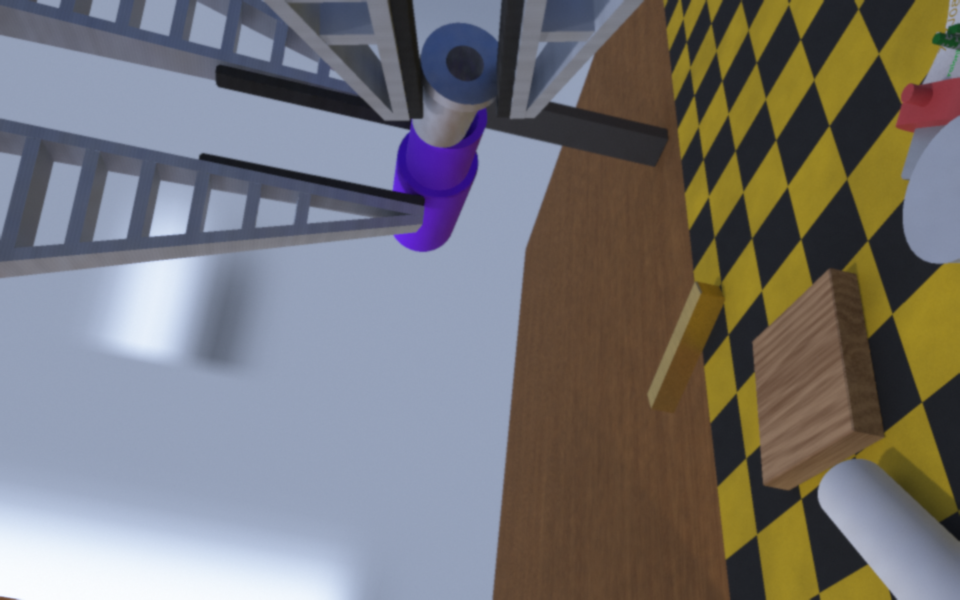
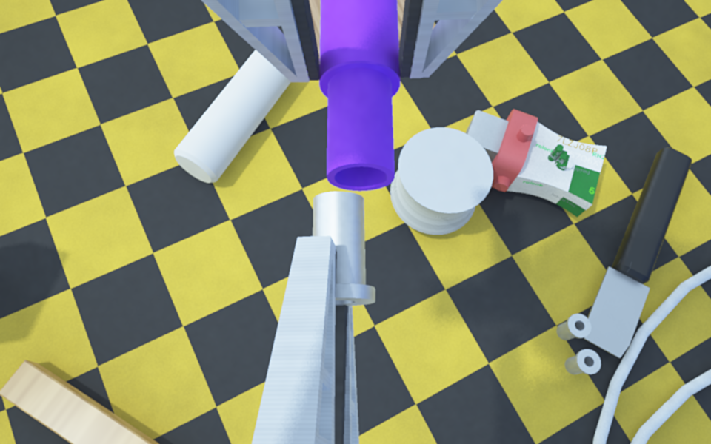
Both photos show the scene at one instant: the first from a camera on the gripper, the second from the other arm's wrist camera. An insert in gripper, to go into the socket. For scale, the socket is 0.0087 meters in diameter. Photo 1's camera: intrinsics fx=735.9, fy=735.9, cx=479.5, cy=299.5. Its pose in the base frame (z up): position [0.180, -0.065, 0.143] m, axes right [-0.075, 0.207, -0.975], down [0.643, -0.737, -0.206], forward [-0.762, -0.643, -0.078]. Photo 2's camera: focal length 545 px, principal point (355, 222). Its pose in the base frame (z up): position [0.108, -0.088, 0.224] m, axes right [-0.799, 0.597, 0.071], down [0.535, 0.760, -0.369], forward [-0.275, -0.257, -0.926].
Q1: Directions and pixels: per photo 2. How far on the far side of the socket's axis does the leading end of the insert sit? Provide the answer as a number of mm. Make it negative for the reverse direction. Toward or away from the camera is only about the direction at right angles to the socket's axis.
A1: -1.6

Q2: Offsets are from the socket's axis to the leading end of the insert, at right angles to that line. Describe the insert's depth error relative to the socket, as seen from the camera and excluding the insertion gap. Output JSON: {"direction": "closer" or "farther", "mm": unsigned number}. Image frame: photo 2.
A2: {"direction": "closer", "mm": 1.6}

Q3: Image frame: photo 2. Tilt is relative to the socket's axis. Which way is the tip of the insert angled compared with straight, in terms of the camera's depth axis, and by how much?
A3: Toward the camera, 4.5°

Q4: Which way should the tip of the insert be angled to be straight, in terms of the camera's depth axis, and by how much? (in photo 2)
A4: Away from the camera, 4.5°

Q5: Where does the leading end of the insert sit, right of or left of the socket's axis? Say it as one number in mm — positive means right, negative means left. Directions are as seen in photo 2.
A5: -3.6

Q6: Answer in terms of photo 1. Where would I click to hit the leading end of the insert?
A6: (440, 121)

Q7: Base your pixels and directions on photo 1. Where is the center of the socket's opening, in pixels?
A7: (450, 114)

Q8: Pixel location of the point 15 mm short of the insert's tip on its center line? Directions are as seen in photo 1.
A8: (463, 68)

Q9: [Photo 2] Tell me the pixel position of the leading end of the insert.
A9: (338, 199)

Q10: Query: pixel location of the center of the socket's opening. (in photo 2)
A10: (360, 178)

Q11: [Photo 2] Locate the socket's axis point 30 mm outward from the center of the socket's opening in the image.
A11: (362, 367)

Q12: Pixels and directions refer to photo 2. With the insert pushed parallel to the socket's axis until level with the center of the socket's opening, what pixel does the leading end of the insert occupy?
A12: (338, 174)

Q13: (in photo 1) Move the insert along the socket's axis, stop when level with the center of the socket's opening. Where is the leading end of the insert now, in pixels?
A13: (436, 134)

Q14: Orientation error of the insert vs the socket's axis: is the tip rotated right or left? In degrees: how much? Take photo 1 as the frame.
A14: left, 4.4°

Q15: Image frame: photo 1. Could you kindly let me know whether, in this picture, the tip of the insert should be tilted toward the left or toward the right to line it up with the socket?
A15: The tip should be tilted toward the right.
